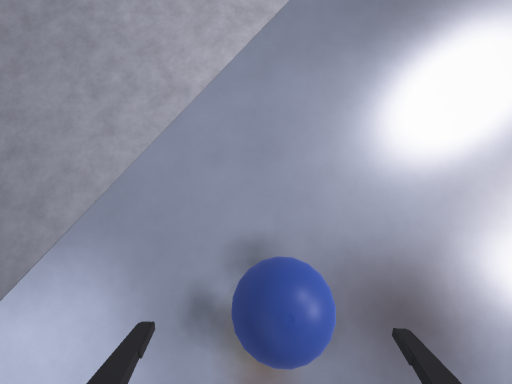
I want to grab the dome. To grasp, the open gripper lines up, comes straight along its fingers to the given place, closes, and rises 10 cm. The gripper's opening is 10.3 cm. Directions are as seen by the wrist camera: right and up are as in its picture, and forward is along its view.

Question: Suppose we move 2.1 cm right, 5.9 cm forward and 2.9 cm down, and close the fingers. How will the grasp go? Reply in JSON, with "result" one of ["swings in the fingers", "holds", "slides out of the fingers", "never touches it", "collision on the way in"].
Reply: {"result": "holds"}
